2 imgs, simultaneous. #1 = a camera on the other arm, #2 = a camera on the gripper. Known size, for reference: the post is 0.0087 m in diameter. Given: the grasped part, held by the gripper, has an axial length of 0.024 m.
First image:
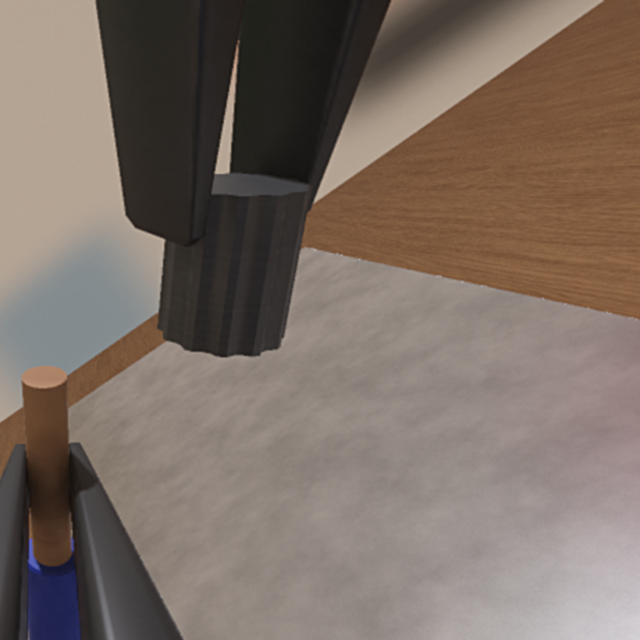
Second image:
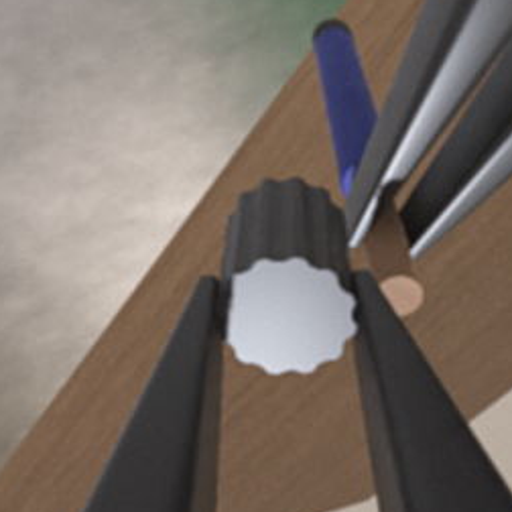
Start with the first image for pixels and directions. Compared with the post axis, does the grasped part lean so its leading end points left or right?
left
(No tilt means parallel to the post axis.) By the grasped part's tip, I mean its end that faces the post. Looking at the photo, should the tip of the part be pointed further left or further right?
It should be pointed further right.
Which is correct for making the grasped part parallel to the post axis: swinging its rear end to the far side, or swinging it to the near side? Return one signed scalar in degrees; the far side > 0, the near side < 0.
-1.2
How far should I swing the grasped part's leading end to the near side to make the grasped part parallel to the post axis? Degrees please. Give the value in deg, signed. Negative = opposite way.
-1.2
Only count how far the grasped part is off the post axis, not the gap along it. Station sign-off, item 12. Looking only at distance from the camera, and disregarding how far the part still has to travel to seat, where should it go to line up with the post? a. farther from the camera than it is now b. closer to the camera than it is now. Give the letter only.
a
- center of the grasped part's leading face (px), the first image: (218, 331)
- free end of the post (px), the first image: (44, 376)
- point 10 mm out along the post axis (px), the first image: (41, 328)
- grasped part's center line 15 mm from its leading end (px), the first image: (230, 241)
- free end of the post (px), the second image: (399, 296)
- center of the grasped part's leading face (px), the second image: (286, 229)
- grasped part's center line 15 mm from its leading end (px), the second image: (285, 281)
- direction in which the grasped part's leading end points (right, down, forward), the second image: [0.09, -0.39, 0.92]
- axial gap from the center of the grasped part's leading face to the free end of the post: 12 mm
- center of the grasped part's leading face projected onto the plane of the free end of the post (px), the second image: (284, 192)
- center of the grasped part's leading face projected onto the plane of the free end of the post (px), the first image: (212, 397)
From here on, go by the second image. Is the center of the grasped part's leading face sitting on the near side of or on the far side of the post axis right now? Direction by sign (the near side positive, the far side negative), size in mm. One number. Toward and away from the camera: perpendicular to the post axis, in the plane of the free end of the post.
+25
